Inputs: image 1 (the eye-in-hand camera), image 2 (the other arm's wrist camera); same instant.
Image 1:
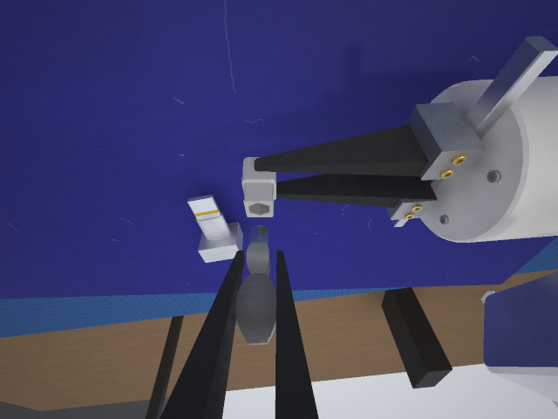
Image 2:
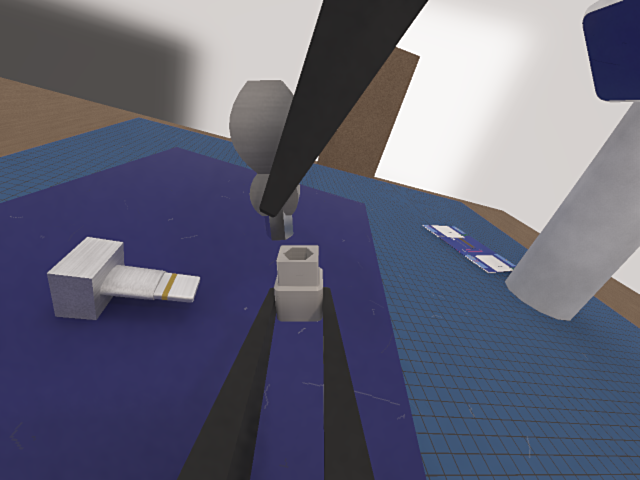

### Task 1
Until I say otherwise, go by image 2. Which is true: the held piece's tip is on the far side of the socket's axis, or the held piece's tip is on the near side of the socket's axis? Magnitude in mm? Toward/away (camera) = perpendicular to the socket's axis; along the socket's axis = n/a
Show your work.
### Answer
Image 2: leading end at (280, 235), socket at (298, 253)
Image 1: leading end at (259, 229), socket at (259, 209)
Let g be the gap along the axis, d the offset away from image 2's camera, and s the offset to the right in image 2
s ≈ -5.8 mm
In image 2 it looks 6.2 mm out along the axis: 0.88 g + 0.47 d + 0.02 s = 6.2
In image 1 it looks 0.4 mm across the axis (right is positive): -0.98 d - 0.21 s = 0.4
Solving: g = 6.7 mm, d = 0.8 mm
Answer: 0.8 mm to the far side
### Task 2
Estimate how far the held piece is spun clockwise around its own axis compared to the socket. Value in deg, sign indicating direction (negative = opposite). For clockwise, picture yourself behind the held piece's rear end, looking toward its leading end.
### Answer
0
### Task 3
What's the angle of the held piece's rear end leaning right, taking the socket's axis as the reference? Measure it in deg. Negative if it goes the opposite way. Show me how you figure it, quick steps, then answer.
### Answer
Leading end at (280, 235)
30 mm back along its center line: (271, 139)
If it were straight, that would be at (273, 139)
The difference has a component of 1.9 px left
At about 3.56 px/mm, that's 1.9 / 3.56 = 0.5 mm
Its rear end leans asin(0.5 / 30) = 1° that way, so its leading end points right
Answer: -1
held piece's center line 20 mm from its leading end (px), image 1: (258, 274)
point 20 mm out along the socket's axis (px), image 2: (296, 196)
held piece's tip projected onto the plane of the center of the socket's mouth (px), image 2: (281, 253)
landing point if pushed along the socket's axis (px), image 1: (259, 216)
